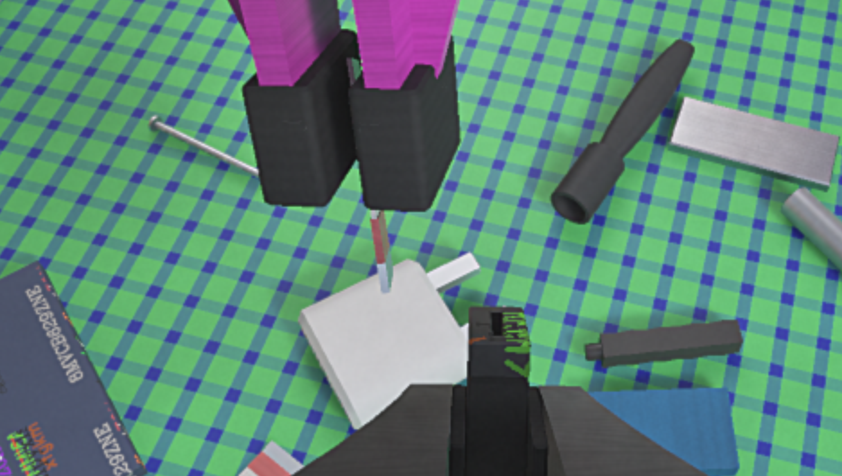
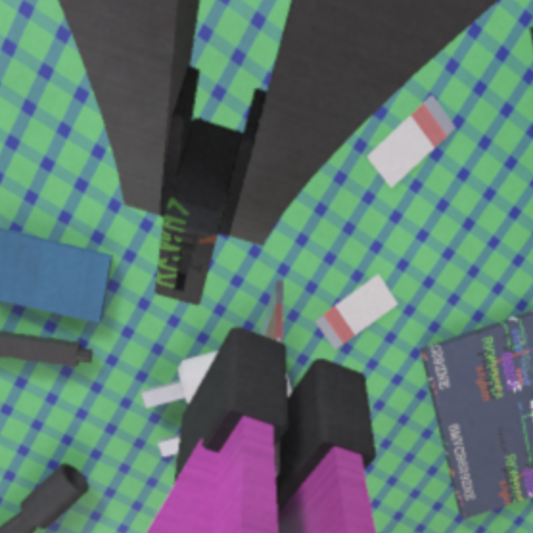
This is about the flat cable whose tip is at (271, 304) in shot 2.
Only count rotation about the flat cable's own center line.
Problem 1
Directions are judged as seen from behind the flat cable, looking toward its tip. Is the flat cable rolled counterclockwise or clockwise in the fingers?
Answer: Counterclockwise

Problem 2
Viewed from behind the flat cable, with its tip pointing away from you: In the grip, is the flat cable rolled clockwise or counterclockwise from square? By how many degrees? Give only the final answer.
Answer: 14 degrees counterclockwise

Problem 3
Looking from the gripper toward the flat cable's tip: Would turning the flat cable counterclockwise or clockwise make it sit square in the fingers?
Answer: Clockwise

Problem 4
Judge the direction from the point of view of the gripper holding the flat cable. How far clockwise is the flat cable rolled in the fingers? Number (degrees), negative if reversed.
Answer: -14
